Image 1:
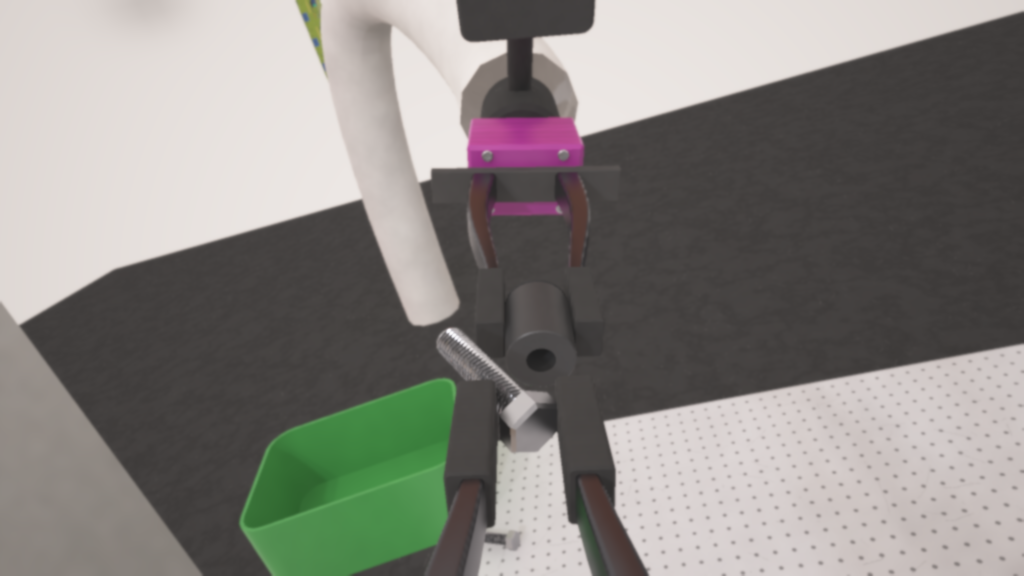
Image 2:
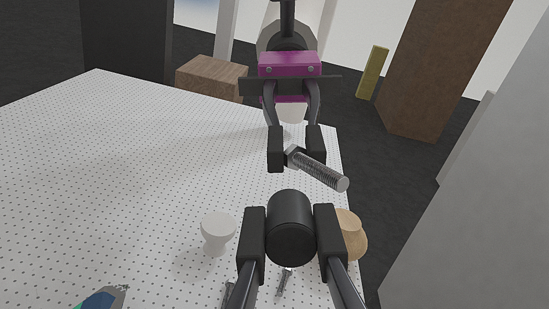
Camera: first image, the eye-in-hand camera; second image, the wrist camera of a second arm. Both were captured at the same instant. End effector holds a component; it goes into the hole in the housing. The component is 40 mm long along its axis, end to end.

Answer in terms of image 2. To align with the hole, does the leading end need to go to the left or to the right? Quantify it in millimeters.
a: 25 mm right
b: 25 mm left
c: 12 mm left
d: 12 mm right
b
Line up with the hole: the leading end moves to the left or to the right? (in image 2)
left
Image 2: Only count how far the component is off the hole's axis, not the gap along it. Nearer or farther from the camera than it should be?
nearer
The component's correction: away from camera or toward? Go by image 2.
Away from the camera.
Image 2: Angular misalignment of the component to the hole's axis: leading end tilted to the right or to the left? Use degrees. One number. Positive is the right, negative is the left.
31
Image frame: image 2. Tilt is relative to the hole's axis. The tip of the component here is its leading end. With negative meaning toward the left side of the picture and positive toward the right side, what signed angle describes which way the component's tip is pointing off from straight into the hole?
+31°
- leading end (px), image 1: (449, 340)
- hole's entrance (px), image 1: (541, 360)
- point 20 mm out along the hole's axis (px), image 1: (545, 412)
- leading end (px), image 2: (343, 185)
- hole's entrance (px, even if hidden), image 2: (288, 207)
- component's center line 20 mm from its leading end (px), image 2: (314, 168)
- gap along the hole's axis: 2 mm
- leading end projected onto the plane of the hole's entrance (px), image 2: (344, 187)
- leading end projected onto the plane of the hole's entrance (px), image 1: (450, 335)
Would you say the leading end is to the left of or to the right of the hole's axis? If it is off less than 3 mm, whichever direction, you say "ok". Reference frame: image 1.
left
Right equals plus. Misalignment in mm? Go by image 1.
-25 mm
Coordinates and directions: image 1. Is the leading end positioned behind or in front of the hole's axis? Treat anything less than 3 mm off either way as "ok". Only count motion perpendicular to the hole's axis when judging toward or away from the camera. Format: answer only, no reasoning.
in front
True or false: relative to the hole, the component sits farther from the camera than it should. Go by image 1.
False
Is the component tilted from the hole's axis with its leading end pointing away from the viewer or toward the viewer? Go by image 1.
away
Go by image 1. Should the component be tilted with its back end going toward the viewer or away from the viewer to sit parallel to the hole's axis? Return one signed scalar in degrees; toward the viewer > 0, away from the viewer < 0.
-3
